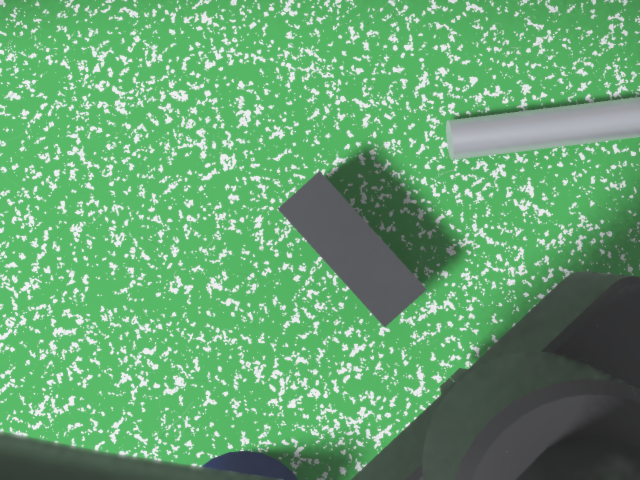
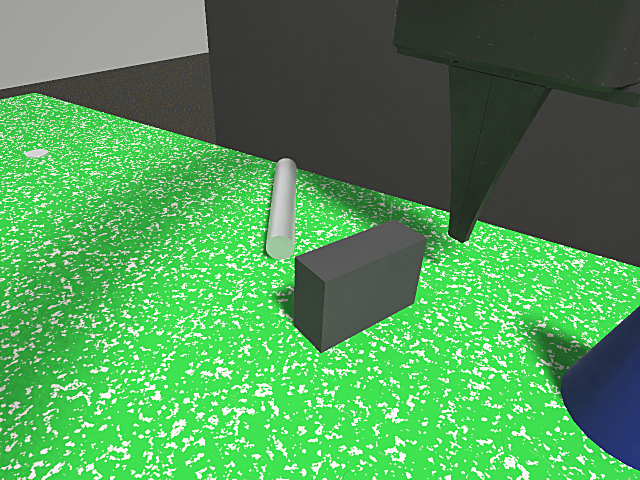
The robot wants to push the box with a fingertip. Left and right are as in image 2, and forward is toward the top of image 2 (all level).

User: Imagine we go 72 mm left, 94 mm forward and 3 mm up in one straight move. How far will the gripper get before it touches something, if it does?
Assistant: All the way
